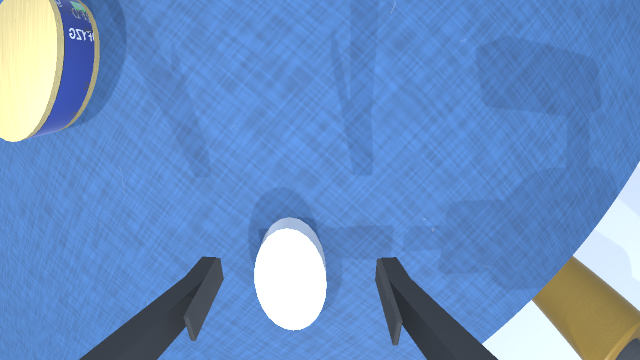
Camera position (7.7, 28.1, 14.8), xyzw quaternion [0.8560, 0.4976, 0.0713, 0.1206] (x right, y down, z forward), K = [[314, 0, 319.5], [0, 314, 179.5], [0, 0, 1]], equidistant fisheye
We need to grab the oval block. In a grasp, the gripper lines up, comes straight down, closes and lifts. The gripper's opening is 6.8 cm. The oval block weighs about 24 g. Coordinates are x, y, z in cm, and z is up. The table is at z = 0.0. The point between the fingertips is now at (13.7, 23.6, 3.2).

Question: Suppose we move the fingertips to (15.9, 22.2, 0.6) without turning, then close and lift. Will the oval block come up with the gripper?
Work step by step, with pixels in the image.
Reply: Open fingertips: (240, 282) and (362, 282)
Their height above the table: 0.6 cm
Way in: clear.
The fingers overlap it by 0.8 cm from their tips.
Width at the pads: 3.6 cm
Once gripped, the pads press on it head-on.
Weight: about 24 g
Center of mass: (291, 277), 0.5 cm horizontally from the middle of where it's gripped
The pads can hold that.
Answer: Yes.
